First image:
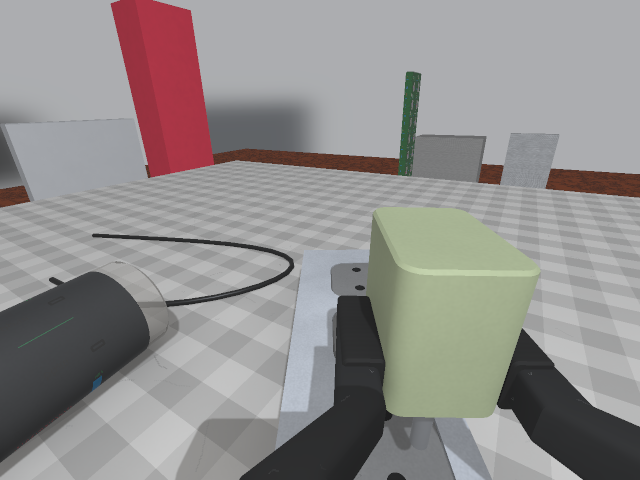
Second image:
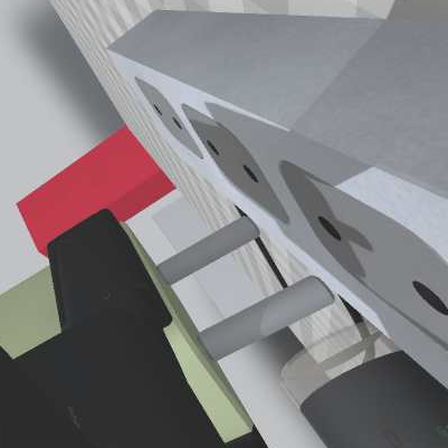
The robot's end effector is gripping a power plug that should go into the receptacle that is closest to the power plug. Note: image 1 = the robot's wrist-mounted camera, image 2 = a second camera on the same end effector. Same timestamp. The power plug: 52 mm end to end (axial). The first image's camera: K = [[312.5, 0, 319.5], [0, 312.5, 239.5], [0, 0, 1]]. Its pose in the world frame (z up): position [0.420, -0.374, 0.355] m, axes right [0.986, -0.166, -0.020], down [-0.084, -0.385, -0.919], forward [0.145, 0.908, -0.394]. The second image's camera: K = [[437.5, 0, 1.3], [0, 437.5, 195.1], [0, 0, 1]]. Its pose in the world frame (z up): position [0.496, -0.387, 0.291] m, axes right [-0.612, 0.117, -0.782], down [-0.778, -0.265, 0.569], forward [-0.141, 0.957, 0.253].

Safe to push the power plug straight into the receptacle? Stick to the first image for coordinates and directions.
Not yet. Shift the power plug 3.7 mm left and 5.6 mm towards the camera. Then guide it straight in.
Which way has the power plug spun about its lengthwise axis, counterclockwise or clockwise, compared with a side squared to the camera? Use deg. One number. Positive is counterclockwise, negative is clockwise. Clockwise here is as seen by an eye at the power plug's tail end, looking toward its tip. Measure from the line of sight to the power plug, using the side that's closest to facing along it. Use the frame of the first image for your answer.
22
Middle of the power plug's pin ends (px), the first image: (408, 408)
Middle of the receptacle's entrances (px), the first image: (389, 444)
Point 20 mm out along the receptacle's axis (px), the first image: (395, 391)
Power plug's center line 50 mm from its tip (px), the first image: (438, 240)
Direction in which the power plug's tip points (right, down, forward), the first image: [-0.01, 0.92, 0.40]
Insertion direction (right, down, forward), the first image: [0.02, 0.92, 0.39]
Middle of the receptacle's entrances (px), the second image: (373, 258)
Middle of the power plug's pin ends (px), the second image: (285, 252)
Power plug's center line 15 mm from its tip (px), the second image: (198, 298)
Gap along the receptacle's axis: 8.9 mm
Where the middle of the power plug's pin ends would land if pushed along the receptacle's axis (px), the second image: (340, 220)
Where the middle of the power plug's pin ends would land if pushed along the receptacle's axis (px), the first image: (405, 430)
